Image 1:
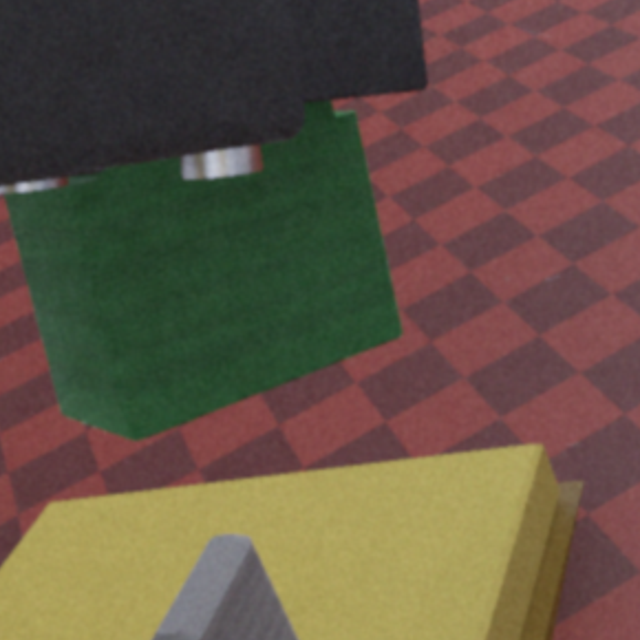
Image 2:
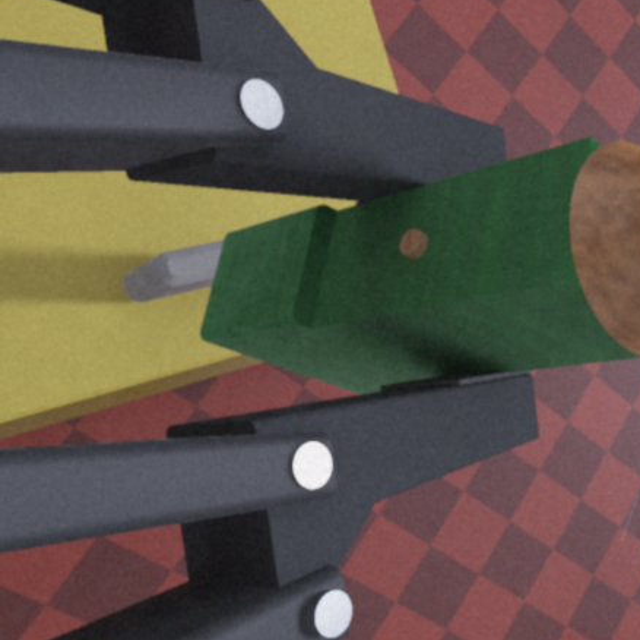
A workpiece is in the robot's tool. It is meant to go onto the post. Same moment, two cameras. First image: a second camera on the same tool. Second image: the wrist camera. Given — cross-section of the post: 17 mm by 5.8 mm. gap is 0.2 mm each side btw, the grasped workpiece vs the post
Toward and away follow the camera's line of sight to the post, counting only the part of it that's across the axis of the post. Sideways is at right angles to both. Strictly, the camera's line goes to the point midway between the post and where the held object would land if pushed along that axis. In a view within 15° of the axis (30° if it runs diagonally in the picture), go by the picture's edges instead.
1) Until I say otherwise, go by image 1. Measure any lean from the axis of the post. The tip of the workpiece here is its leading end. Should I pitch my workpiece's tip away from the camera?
Yes.
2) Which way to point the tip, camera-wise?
Away from the camera.
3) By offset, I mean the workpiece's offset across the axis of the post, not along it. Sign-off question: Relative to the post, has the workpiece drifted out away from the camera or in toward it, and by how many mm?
In toward the camera, 5.9 mm
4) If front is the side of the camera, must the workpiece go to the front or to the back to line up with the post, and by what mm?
To the back, 5.9 mm.
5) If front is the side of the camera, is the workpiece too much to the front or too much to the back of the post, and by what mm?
Too much to the front, 5.9 mm.
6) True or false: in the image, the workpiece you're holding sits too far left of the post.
False
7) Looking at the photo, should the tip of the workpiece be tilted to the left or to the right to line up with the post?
To the right.
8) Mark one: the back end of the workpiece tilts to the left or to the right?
right
